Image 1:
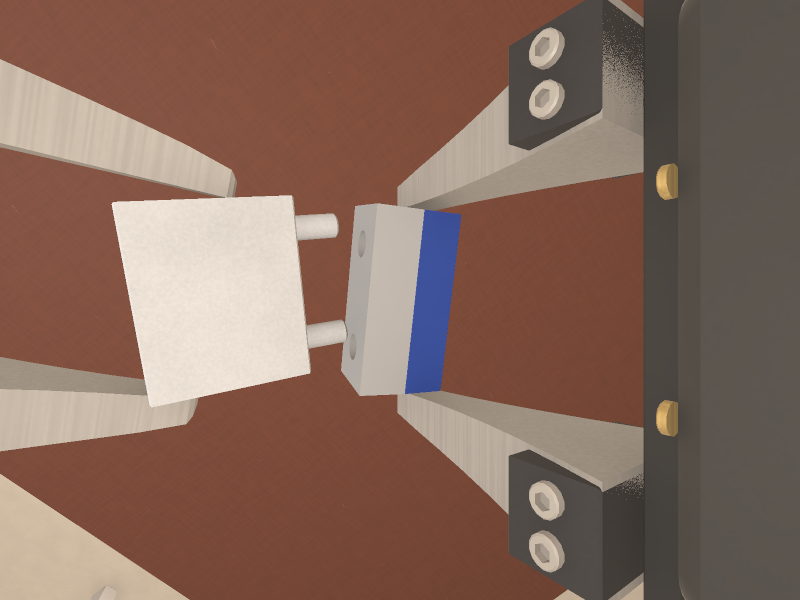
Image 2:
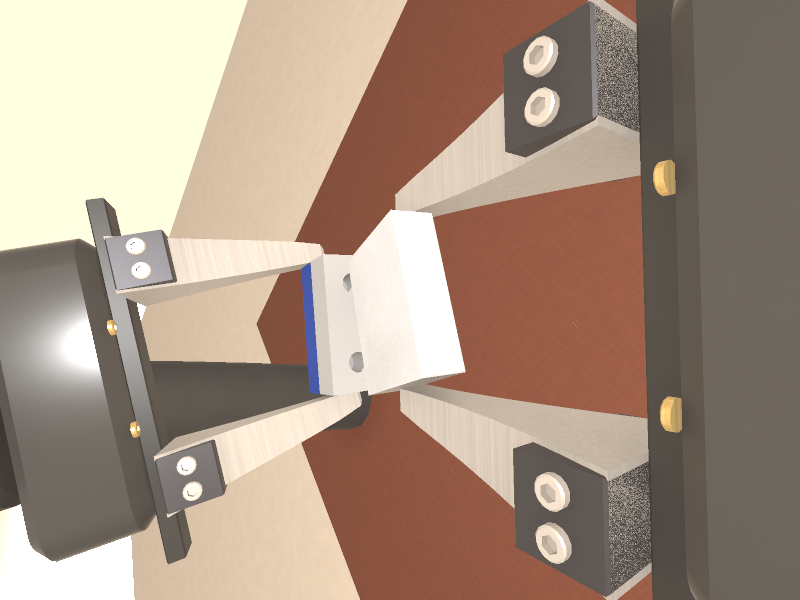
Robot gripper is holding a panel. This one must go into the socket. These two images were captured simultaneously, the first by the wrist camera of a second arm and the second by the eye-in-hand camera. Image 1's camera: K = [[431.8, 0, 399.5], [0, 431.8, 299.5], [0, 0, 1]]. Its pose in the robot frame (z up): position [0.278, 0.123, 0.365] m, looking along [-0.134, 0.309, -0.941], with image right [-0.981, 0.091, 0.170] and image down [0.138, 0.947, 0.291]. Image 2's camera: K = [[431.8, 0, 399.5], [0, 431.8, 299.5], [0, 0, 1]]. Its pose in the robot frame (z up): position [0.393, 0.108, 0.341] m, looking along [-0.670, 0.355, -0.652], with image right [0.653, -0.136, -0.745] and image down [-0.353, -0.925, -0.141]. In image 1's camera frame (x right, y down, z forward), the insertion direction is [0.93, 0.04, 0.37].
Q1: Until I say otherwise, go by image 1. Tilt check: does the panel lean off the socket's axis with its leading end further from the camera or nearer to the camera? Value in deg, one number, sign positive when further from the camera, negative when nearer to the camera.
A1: 4

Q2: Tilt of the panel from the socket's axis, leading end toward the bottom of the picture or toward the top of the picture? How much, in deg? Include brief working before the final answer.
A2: Leading end at (340, 279)
30 mm back along its center line: (223, 293)
If it were straight, that would be at (222, 271)
The difference has a component of 21.8 px toward the bottom of the picture
At about 4.06 px/mm, that's 21.8 / 4.06 = 5.4 mm
Its back end leans asin(5.4 / 30) = 10° that way, so its leading end points toward the top of the picture
Answer: 10° up
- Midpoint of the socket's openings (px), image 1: (357, 296)
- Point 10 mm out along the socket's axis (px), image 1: (321, 294)
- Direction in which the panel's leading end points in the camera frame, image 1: [0.89, -0.14, 0.42]
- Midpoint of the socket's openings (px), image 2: (355, 322)
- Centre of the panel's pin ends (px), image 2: (362, 333)
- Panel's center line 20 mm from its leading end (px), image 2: (384, 318)
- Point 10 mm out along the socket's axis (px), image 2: (367, 319)
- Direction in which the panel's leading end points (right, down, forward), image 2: [-0.42, 0.30, 0.86]
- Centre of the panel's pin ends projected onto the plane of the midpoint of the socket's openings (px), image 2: (356, 334)
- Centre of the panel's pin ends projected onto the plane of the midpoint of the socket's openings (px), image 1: (358, 280)

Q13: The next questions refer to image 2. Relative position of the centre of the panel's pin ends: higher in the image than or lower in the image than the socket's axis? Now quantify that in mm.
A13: 4.4 mm lower
